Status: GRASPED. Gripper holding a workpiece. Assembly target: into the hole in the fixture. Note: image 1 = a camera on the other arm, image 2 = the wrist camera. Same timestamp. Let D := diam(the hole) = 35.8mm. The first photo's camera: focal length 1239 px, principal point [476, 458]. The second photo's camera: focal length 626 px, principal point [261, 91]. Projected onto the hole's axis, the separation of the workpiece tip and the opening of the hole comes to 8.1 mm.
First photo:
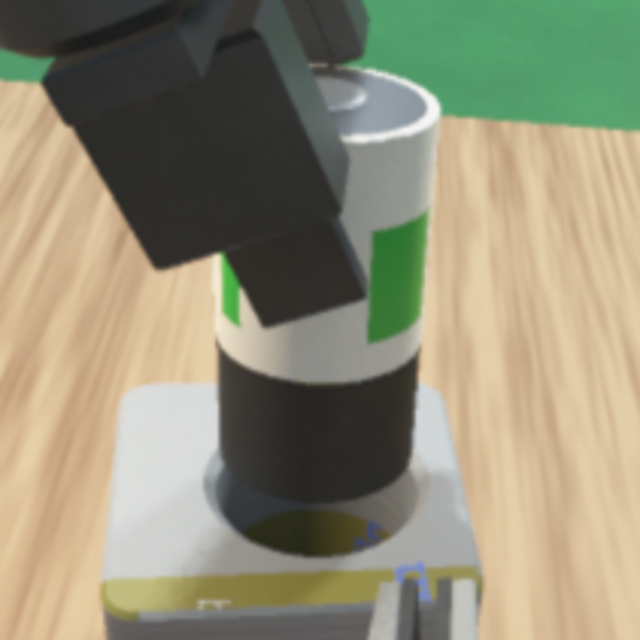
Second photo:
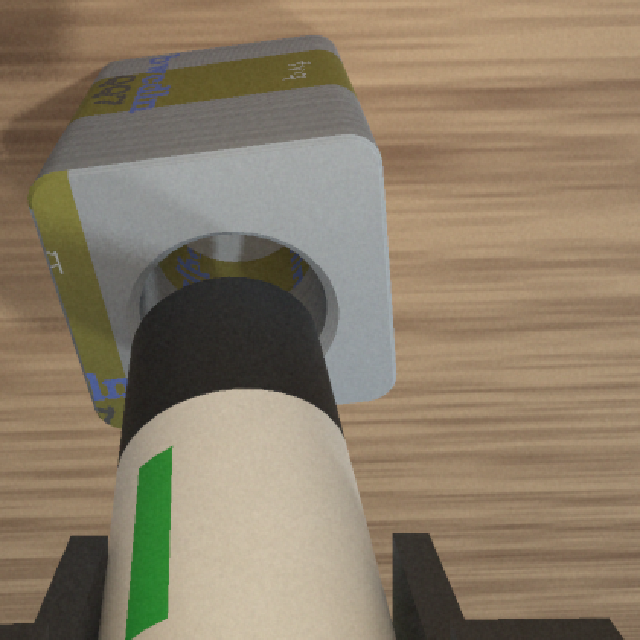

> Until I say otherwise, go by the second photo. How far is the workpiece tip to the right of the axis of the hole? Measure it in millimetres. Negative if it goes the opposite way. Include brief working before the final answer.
Tip at [226, 351], hole at [233, 319]
Gap along the axis ≈ 8.1 mm
Pushed straight in, it lands at [227, 318]
Its miss has a component of 6.1 px left
Scale that way ≈ 5.33 px/mm
Offset = 6.1 / 5.33 = 1.1 mm
So: -1.1
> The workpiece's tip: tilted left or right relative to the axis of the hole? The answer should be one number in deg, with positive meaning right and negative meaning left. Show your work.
Tip at [226, 351]
30 mm back along its center line: [238, 524]
If it were straight, that would be at [219, 526]
The difference has a component of 18.5 px right
At about 7.59 px/mm, that's 18.5 / 7.59 = 2.4 mm
Its rear end leans asin(2.4 / 30) = 5° that way, so its tip points left
So: -5
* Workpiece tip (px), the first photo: [316, 447]
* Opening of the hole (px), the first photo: [318, 479]
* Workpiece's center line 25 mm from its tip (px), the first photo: [320, 319]
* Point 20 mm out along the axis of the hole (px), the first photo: [320, 388]
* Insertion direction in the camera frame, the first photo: [-0.10, 0.77, 0.63]
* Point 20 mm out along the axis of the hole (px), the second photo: [231, 410]
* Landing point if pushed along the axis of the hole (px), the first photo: [315, 483]
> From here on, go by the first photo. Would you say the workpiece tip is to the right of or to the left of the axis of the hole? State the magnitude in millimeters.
0.4 mm left
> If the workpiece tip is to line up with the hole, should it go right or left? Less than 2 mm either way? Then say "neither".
neither
